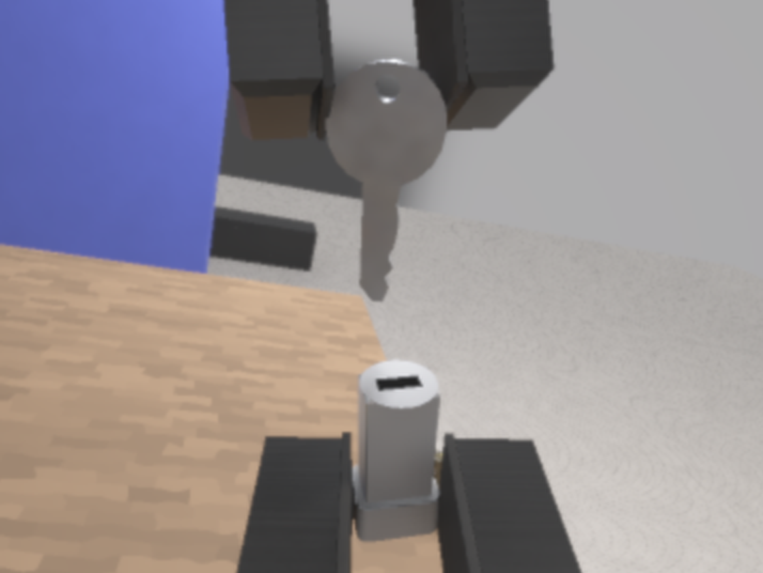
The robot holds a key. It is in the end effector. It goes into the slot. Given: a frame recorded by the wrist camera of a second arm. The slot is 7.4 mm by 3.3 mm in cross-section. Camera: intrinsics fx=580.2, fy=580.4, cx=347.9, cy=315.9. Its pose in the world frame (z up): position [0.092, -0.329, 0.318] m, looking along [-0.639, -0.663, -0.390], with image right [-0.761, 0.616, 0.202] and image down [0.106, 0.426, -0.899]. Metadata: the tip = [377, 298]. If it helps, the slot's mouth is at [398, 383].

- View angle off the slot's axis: 53°
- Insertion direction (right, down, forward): [0.01, 0.86, 0.50]
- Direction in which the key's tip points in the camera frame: [-0.02, 0.89, 0.46]
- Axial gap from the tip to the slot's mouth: 5.5 mm
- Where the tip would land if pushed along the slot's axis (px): [377, 323]
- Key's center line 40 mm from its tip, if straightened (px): [382, 67]
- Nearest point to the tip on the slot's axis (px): [400, 355]
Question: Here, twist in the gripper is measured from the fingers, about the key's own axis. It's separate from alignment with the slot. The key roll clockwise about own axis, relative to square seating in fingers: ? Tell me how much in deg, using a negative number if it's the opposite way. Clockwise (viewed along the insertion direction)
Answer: 15
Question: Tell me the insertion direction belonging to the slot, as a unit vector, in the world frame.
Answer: [-0.24, 0.04, -0.97]
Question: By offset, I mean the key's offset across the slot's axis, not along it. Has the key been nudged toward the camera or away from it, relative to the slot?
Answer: Away from it
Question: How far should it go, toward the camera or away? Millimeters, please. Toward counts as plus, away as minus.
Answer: +18.6 mm
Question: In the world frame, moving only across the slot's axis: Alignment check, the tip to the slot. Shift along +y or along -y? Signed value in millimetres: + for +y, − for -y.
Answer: 16.5
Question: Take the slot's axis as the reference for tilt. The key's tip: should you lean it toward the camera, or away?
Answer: away
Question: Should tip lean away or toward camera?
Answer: away
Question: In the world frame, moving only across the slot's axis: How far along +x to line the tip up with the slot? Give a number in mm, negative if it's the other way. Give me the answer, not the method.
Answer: 9.4
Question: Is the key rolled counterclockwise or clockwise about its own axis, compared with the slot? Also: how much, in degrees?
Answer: Clockwise, 17°
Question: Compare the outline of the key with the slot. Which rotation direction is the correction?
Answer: Counterclockwise
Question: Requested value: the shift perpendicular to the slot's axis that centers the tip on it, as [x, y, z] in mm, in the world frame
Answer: [9.4, 16.5, -1.6]
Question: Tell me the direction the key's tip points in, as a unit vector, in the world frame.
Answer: [-0.19, 0.05, -0.98]
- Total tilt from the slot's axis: 3°
